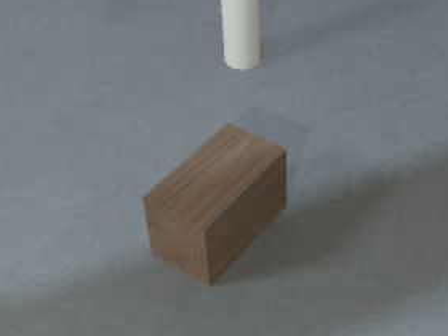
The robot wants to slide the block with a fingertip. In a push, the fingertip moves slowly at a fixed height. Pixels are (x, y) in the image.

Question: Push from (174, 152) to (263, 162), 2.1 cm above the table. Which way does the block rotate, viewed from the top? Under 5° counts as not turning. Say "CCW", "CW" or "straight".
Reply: CW

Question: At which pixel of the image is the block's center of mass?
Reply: (218, 201)

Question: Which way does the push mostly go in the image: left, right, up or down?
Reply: right
